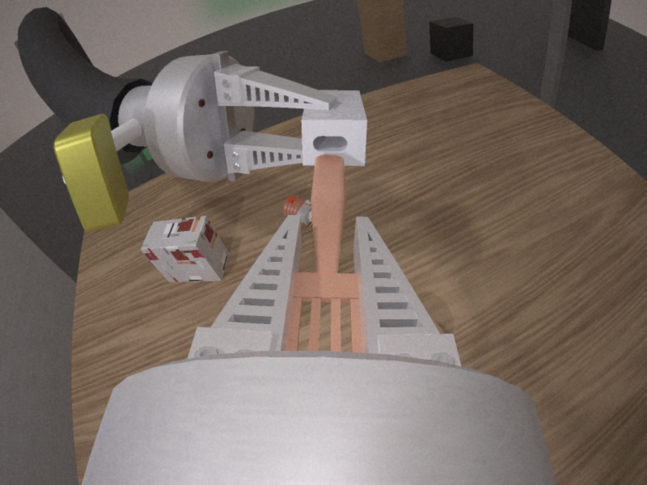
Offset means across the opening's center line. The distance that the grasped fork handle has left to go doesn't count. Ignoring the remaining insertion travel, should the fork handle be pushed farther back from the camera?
No.

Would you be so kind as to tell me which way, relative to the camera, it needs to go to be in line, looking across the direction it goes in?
Toward the camera

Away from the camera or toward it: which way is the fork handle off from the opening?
away
